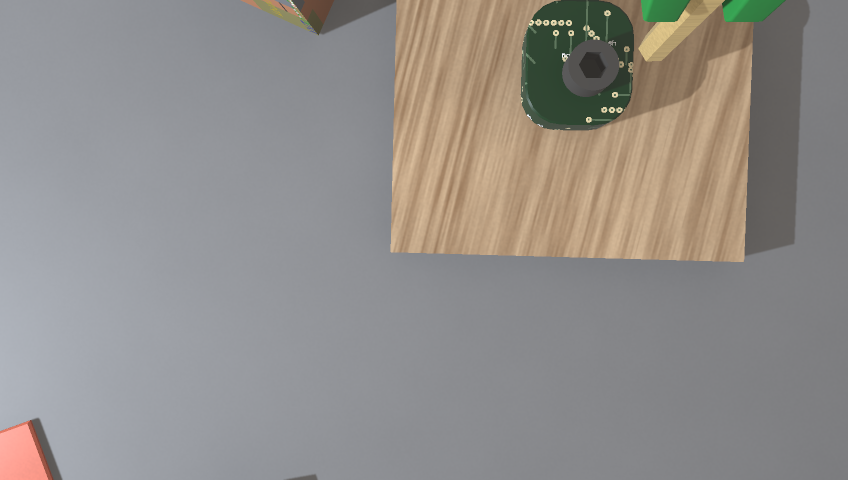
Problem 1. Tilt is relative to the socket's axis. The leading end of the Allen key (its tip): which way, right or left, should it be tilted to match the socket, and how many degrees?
Left, 2°

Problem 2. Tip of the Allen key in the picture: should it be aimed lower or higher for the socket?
higher

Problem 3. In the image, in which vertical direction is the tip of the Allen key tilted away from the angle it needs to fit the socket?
Down

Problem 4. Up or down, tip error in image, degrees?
Down 2°

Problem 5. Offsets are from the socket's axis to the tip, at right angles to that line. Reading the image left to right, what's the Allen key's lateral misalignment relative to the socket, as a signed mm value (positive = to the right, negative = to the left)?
+9 mm

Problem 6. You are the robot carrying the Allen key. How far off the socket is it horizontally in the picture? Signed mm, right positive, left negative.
+9 mm

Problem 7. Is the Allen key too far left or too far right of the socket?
right
